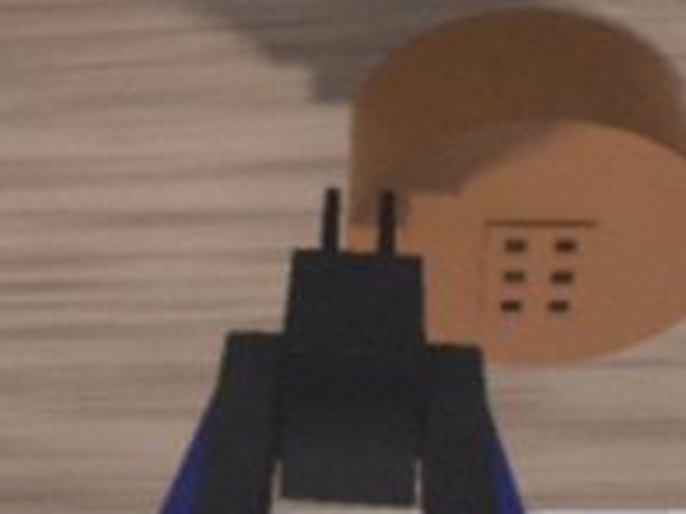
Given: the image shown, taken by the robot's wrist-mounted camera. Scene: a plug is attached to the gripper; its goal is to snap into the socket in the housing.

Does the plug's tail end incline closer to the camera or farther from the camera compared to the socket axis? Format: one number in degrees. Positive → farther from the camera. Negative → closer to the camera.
-10

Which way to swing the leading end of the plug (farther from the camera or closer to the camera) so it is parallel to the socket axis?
Closer

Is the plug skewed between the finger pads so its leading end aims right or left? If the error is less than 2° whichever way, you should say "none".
none

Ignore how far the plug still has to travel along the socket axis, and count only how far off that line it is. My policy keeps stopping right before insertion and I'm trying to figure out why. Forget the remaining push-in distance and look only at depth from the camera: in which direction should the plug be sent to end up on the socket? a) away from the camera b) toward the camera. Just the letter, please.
a

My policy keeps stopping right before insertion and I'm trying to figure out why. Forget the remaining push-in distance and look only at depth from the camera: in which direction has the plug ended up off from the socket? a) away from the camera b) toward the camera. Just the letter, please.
b

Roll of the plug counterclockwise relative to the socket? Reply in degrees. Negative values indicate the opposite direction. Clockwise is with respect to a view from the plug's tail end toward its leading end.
-3

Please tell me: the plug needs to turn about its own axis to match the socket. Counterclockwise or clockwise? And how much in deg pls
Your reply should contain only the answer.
3° counterclockwise

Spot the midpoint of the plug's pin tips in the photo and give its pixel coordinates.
[358, 238]

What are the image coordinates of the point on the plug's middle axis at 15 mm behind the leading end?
[354, 332]

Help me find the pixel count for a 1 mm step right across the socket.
6.1

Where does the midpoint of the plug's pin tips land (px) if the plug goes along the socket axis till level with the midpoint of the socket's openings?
[359, 196]
